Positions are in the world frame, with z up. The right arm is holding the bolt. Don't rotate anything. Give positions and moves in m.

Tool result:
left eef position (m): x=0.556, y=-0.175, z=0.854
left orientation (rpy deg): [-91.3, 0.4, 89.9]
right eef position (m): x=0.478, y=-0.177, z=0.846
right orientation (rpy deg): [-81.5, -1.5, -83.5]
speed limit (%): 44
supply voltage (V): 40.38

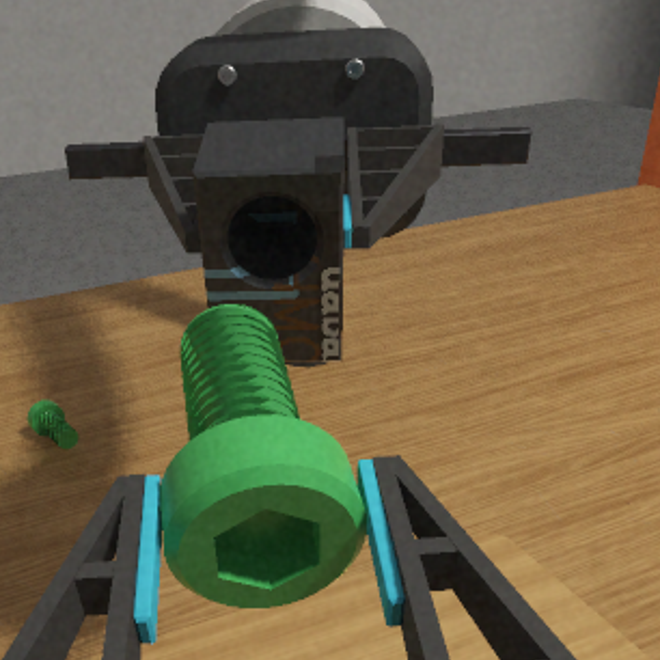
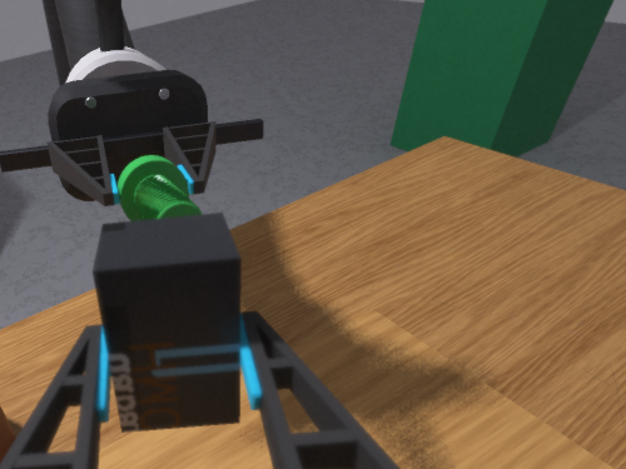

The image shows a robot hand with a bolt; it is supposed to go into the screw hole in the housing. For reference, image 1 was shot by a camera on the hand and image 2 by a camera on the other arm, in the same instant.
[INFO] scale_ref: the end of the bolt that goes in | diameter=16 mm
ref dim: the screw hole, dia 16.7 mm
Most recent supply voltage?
40.38 V

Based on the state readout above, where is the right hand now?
x=0.478, y=-0.177, z=0.846

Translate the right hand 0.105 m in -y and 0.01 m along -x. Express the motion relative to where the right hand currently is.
x=-0.010, y=-0.105, z=0.000
